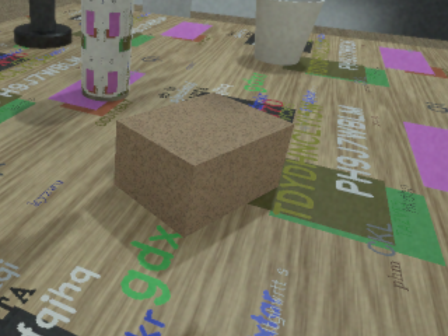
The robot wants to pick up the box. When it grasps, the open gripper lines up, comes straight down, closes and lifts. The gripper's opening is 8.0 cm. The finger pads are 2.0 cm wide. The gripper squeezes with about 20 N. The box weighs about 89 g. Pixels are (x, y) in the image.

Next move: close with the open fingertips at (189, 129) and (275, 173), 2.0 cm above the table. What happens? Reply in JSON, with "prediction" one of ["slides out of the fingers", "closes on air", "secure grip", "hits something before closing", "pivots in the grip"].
{"prediction": "secure grip"}
